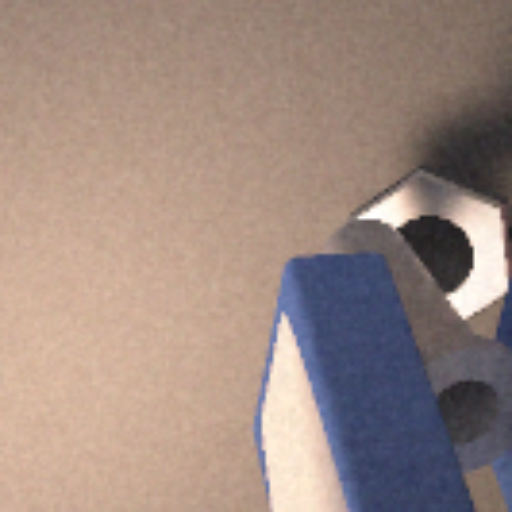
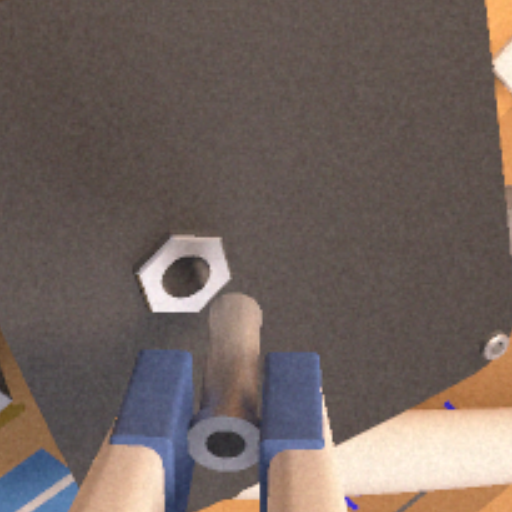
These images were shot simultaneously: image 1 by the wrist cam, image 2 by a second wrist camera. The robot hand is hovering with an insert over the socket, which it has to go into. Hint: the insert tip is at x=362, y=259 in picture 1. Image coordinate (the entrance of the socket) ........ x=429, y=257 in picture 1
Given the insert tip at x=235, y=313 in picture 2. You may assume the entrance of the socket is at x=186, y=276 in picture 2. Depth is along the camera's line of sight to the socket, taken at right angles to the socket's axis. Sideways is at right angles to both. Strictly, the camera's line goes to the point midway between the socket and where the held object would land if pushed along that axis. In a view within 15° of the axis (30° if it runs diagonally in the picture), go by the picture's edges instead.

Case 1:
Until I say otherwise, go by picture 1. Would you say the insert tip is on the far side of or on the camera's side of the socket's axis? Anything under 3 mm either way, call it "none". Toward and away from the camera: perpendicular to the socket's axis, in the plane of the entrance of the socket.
none
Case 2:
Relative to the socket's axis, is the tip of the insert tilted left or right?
Left
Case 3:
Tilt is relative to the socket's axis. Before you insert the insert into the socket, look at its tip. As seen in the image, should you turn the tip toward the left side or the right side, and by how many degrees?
The right side, 25 degrees
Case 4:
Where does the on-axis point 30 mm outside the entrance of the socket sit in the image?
x=352, y=410
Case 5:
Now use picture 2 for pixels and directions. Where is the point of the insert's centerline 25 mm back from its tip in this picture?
x=226, y=438
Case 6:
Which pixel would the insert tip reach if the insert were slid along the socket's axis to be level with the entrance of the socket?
x=214, y=281
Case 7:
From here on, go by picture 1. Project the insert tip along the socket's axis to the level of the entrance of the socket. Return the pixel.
x=381, y=228
